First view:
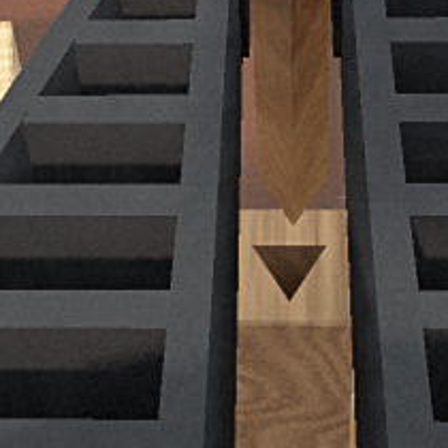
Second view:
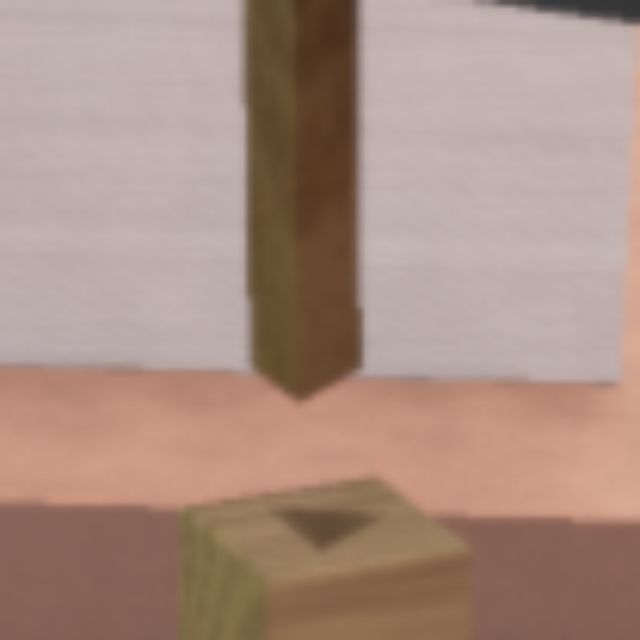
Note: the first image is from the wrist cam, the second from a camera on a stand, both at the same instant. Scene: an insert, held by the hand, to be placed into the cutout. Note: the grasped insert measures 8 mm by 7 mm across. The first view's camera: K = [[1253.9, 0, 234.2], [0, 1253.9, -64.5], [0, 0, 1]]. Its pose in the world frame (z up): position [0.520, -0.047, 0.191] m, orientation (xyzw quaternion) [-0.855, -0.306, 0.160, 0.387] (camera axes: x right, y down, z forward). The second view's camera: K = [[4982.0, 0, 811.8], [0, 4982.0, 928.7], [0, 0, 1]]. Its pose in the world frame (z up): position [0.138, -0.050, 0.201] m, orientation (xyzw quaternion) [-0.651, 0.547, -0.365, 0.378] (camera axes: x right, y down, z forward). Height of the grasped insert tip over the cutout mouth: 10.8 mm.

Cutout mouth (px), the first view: (289, 263)
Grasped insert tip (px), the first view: (293, 195)
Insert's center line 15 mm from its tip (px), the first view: (291, 103)
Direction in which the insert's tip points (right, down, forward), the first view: [0.04, 0.78, 0.63]
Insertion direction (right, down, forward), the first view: [0.04, 0.76, 0.65]
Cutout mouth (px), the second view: (325, 523)
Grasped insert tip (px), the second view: (303, 383)
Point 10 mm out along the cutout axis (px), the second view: (327, 393)
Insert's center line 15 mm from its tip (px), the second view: (300, 180)
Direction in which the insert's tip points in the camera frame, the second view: [-0.04, 0.89, 0.46]
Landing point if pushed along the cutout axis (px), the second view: (300, 524)
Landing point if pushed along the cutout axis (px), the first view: (293, 251)
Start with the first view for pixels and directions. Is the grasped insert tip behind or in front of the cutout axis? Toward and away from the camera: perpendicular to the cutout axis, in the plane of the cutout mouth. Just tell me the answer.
Behind
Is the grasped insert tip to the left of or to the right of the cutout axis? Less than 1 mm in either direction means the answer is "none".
none
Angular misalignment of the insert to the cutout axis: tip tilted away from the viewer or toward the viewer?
Toward
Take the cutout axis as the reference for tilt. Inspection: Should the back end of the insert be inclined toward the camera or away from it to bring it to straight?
The back end should be inclined 1.7° toward the camera.
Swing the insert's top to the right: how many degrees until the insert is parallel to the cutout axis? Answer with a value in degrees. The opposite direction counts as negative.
0.0
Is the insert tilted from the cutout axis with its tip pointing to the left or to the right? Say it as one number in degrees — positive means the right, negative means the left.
0.0
